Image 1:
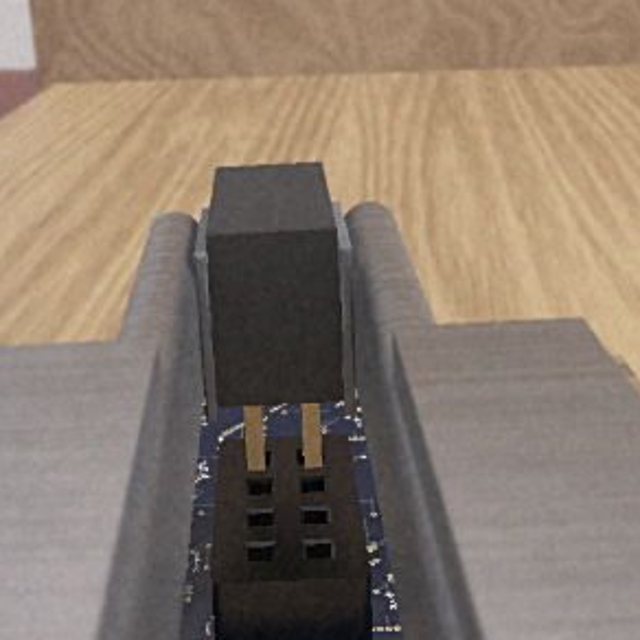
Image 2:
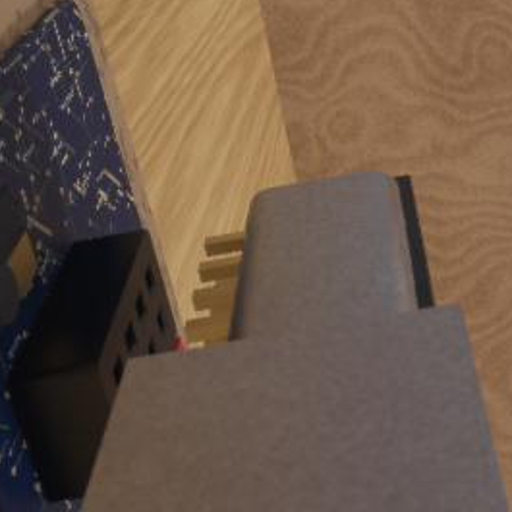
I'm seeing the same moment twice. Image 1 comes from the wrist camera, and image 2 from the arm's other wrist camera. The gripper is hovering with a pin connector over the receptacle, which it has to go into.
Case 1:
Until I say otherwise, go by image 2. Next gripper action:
Move the pin connector 4.2 mm down in the image and 6.5 mm towards the camera. Then slide it straight in.
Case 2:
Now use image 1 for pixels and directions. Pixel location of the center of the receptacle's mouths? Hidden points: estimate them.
[286, 500]
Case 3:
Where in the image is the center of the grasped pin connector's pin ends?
[282, 422]
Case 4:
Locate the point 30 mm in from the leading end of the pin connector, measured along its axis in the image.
[272, 235]
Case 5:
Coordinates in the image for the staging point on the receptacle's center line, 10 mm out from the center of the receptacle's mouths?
[283, 439]
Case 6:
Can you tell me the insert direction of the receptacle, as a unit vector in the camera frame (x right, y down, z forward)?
[0.06, 0.96, 0.26]
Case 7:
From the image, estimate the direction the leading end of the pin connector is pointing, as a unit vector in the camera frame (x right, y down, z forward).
[0.06, 0.96, 0.26]
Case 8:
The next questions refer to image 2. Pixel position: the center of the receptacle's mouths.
[142, 346]
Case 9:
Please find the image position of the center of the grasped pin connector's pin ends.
[203, 307]
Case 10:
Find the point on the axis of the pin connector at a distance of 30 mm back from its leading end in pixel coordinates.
[388, 275]
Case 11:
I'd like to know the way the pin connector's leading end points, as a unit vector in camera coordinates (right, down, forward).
[-0.98, 0.18, 0.03]
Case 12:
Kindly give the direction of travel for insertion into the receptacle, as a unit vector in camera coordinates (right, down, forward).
[-0.98, 0.18, 0.03]
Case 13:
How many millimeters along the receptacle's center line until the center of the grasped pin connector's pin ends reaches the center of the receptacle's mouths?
8.5 mm
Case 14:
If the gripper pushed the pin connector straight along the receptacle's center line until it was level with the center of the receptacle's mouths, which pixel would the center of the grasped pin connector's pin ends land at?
[151, 316]
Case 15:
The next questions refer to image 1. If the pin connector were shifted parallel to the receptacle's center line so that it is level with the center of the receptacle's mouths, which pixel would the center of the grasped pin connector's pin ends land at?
[285, 472]
